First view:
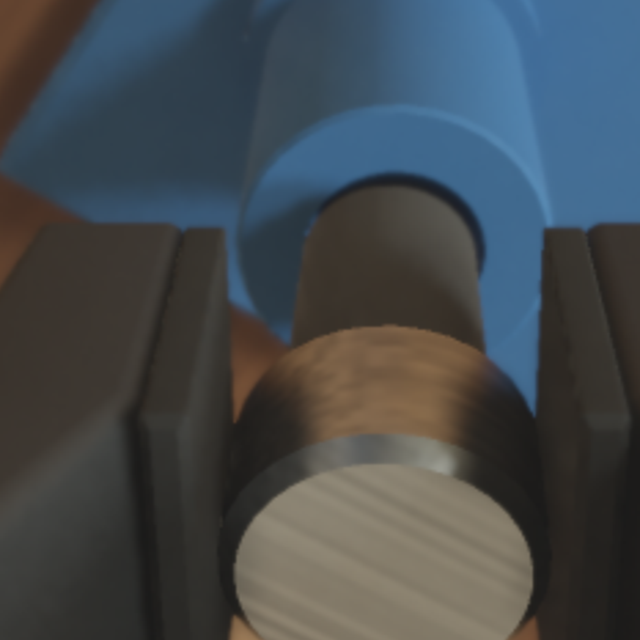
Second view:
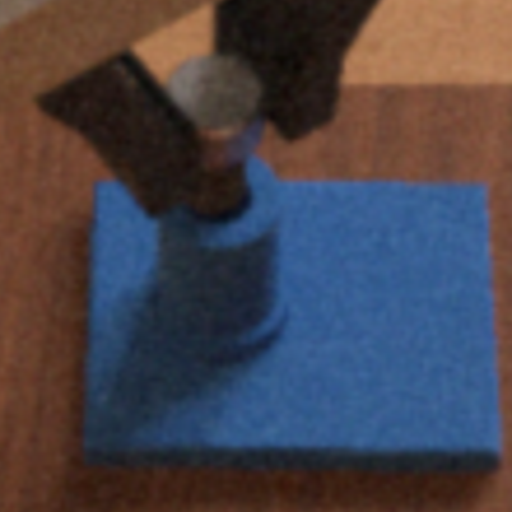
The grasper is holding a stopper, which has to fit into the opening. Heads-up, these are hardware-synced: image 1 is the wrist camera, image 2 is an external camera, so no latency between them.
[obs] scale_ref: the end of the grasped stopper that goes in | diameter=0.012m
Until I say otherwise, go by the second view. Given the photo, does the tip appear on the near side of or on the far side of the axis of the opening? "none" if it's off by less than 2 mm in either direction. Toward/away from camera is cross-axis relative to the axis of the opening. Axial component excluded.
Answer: none
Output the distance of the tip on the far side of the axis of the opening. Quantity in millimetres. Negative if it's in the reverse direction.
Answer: 1
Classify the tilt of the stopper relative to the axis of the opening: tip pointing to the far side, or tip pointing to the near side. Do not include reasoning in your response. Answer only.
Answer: far side
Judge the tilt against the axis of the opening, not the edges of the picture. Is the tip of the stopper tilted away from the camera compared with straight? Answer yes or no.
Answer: yes
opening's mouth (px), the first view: (394, 252)
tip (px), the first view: (389, 260)
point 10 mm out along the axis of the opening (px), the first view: (395, 334)
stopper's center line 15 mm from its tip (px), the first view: (386, 405)
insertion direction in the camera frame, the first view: [0.00, -0.42, 0.91]
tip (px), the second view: (212, 184)
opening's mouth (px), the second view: (217, 196)
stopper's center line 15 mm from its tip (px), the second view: (213, 136)
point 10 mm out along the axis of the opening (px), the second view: (217, 162)
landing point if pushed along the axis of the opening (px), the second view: (212, 193)
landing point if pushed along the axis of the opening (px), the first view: (388, 240)
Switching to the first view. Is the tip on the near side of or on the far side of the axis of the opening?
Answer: near side
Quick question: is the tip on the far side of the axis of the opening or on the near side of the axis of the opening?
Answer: near side
